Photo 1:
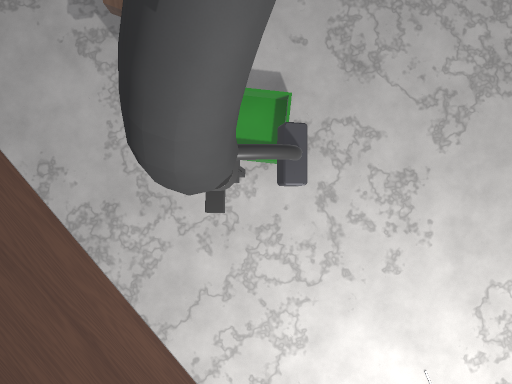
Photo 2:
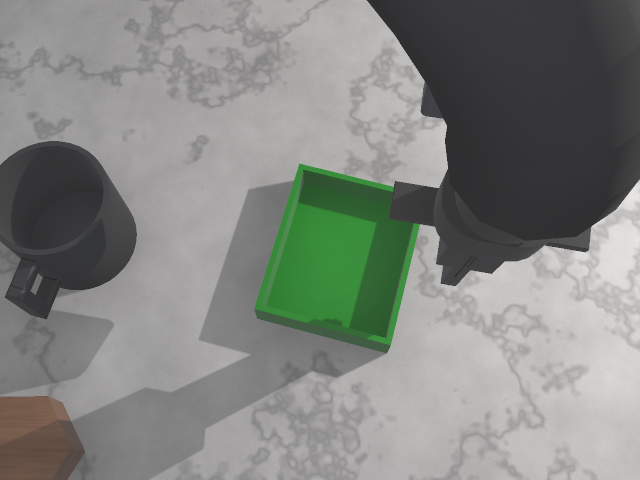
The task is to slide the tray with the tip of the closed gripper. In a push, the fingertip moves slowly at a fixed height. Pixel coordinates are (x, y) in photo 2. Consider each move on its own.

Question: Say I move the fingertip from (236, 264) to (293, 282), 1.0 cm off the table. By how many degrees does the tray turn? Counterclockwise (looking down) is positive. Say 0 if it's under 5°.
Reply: 11

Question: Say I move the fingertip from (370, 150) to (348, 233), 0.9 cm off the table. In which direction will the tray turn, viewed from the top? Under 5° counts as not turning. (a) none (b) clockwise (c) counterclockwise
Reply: a

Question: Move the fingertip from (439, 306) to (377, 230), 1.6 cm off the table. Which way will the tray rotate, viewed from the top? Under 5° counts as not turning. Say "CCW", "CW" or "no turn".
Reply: CCW

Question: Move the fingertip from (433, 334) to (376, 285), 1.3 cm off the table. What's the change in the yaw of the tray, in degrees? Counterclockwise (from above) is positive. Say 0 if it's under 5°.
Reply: 0

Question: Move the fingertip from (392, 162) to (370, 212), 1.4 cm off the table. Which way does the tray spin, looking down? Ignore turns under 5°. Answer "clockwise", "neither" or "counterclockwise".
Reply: neither
